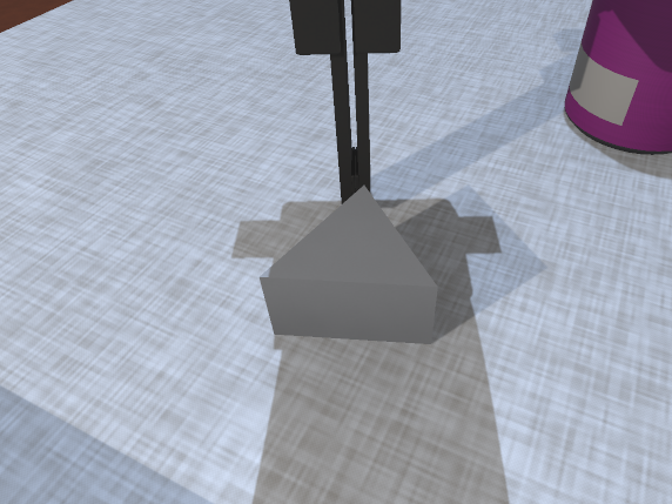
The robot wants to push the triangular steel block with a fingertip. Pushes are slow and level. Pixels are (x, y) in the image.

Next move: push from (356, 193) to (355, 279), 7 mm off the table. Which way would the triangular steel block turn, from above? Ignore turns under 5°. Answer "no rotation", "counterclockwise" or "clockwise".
clockwise
